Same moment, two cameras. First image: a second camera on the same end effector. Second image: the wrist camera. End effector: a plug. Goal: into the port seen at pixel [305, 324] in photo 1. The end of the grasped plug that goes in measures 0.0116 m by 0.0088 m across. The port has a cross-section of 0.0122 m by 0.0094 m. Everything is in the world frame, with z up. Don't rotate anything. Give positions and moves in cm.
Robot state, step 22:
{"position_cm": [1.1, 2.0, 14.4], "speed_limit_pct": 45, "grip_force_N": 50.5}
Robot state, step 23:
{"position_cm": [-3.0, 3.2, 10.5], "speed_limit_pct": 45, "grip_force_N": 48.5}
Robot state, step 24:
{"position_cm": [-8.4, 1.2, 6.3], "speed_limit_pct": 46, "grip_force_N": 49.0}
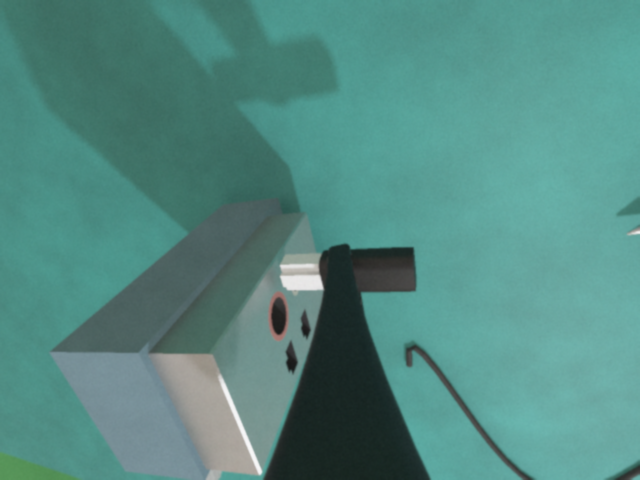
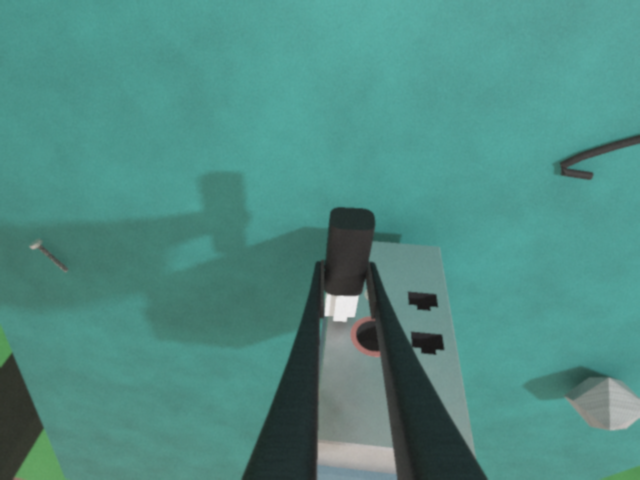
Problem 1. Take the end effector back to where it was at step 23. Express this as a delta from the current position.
[5.4, 2.0, 4.2]
